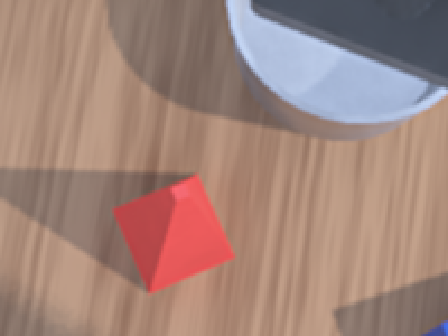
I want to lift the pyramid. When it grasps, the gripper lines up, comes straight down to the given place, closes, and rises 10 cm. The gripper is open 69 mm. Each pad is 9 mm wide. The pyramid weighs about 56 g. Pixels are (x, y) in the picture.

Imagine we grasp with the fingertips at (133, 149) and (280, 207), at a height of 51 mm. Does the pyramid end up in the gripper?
No
